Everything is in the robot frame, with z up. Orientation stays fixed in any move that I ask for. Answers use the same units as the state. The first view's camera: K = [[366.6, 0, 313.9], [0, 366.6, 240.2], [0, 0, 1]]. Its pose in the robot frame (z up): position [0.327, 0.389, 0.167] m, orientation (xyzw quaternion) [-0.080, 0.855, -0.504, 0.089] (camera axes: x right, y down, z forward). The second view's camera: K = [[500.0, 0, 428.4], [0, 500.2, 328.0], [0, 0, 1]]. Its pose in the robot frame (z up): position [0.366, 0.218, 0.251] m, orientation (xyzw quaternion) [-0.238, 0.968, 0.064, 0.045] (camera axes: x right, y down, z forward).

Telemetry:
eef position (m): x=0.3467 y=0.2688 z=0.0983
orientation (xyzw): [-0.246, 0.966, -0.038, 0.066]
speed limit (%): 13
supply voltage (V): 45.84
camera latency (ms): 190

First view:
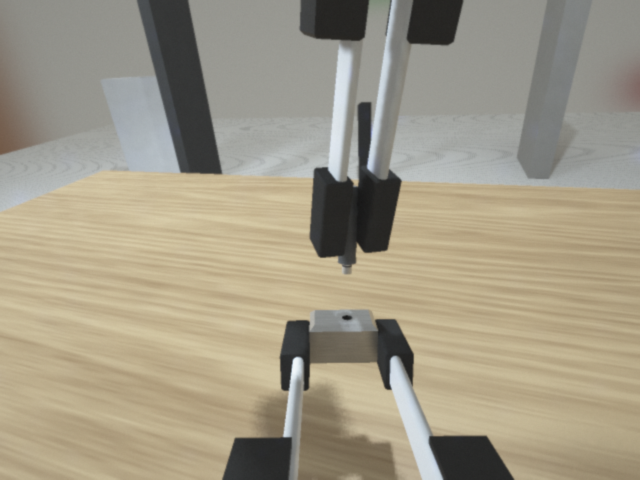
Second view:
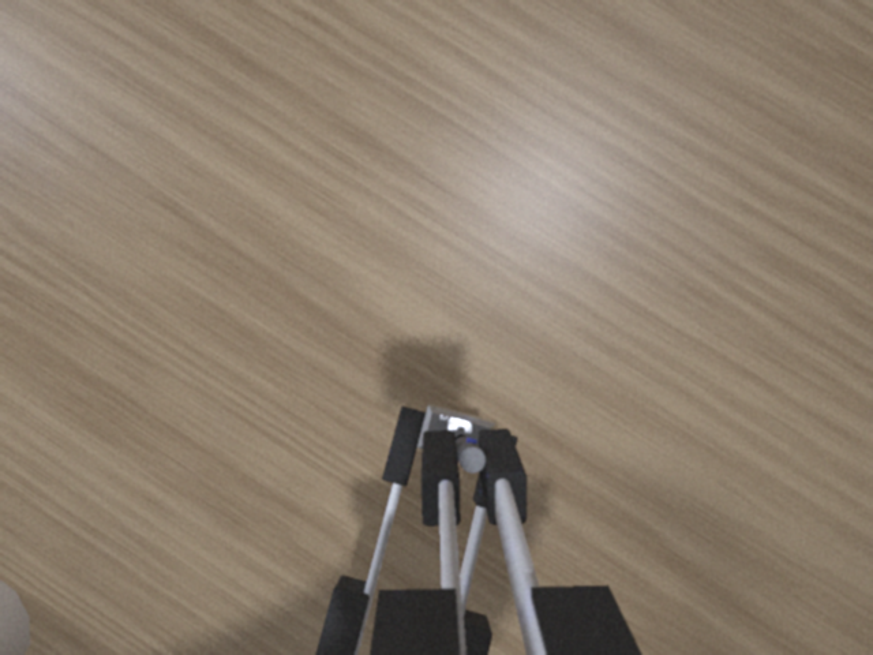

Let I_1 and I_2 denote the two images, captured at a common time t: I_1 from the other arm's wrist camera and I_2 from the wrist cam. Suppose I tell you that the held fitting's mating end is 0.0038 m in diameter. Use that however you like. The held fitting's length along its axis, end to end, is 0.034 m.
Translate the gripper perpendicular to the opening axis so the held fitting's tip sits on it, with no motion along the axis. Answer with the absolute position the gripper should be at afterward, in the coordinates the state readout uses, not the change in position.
x=0.3465 y=0.2689 z=0.0983
